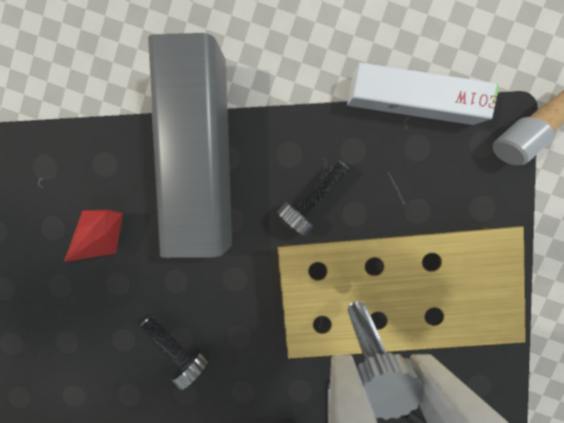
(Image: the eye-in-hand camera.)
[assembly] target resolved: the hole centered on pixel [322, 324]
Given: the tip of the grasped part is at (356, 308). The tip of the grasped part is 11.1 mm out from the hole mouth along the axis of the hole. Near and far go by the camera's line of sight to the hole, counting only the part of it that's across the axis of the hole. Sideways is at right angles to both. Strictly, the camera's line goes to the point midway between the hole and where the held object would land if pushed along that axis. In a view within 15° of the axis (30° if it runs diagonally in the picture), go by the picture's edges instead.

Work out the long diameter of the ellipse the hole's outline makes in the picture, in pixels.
19
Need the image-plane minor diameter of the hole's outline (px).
18
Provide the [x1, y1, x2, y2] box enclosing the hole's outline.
[312, 315, 332, 334]
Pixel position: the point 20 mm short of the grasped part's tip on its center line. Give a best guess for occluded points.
(371, 346)
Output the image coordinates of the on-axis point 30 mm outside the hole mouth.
(331, 366)
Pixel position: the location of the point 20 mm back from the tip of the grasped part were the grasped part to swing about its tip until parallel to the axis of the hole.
(370, 333)
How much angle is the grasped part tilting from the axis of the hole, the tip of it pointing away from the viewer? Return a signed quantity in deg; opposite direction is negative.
-14
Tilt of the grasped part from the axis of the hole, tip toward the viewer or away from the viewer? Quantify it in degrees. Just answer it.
14° toward
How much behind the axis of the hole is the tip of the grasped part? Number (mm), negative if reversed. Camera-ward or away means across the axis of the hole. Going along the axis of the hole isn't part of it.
-7.9
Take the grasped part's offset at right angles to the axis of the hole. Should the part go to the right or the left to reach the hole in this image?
The left
